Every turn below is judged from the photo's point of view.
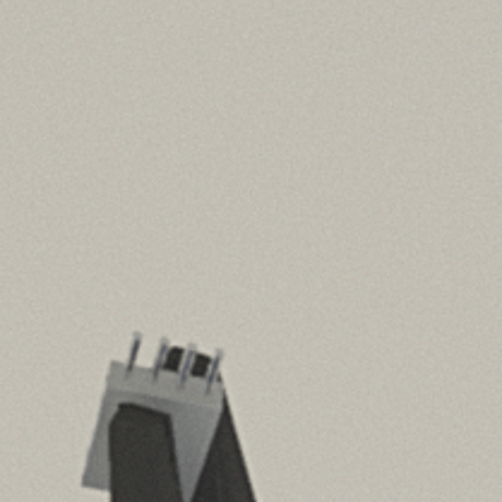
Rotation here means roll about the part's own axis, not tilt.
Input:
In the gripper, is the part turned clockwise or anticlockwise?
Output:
Anticlockwise

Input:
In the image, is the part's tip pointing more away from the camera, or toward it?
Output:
Toward
